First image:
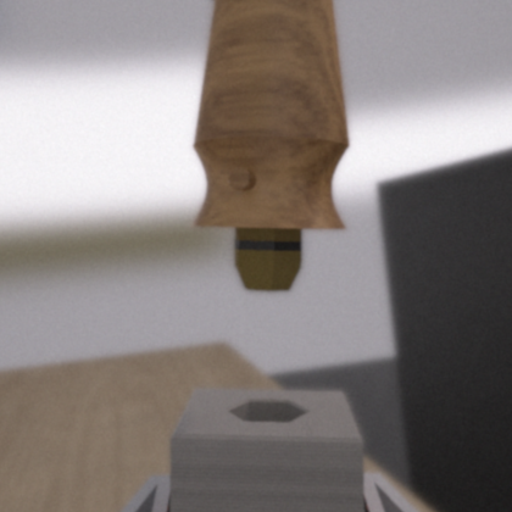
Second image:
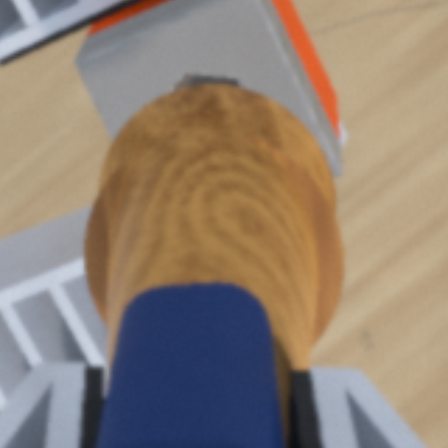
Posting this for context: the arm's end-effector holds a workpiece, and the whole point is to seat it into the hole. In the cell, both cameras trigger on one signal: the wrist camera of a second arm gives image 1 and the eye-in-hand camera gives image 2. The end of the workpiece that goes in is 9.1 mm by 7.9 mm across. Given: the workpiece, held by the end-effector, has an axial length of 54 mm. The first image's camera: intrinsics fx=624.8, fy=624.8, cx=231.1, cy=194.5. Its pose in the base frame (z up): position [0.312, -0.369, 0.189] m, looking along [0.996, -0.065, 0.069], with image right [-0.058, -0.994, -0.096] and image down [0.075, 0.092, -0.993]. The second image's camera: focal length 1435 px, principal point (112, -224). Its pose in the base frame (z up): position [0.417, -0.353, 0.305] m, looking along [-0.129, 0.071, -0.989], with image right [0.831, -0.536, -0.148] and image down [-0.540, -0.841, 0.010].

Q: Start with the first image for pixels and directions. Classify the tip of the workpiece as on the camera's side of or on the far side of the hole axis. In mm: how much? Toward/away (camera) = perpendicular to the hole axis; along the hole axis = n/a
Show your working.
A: The first image: tip at (266, 289), hole at (267, 409)
The second image: tip at (218, 166), hole at (207, 119)
Let g be the gap along the axis, d the offset away from the first image's camera, and s the offset to the right in the first image
s ≈ 0.0 mm
In the first image it looks 14.2 mm out along the axis: 0.96 g + 0.29 d = 14.2
In the second image it looks 1.7 mm across the axis (right is positive): 0.81 d + 0.59 s = 1.7
Solving: g = 14.2 mm, d = 2.1 mm
=> Far side, 2.1 mm
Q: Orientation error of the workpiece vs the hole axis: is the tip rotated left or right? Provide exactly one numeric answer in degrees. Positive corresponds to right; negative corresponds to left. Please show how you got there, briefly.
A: Tip at (266, 289)
30 mm back along its center line: (271, 53)
If it were straight, that would be at (266, 52)
The difference has a component of 5.2 px right
At about 7.85 px/mm, that's 5.2 / 7.85 = 0.7 mm
Its back end leans asin(0.7 / 30) = 1° that way, so its tip points left
=> -1
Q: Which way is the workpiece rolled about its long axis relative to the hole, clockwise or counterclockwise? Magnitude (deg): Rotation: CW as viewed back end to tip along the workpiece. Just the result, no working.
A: Clockwise, 19°
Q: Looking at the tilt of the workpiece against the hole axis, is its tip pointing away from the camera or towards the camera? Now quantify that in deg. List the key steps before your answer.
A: If it were straight, the workpiece would be seen about 84° from end-on
It's seen about 85° from end-on
Its back end leans 85 - 84 = 1° away from the camera, so its tip points towards the camera
=> Towards, 1°
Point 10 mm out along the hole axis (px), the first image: (267, 326)
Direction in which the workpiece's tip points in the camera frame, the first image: [-0.02, 1.00, -0.06]
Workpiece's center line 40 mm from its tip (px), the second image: (202, 431)
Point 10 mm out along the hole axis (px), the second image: (200, 157)
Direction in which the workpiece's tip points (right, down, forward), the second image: [0.10, -0.12, 0.99]
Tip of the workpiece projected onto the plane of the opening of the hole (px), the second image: (226, 110)
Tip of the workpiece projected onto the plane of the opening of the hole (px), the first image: (267, 404)
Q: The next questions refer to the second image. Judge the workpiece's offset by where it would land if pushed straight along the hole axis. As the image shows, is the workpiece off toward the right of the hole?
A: Yes
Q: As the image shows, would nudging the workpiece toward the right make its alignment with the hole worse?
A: Yes
